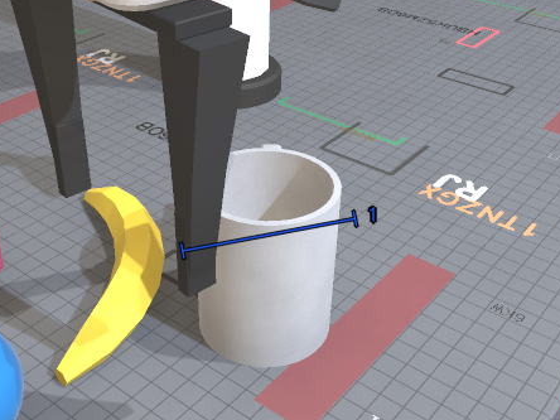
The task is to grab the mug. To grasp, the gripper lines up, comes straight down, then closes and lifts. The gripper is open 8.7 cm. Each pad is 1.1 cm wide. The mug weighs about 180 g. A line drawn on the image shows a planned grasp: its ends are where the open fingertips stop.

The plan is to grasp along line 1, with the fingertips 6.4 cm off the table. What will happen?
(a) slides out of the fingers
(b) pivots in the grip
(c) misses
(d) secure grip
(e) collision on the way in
d
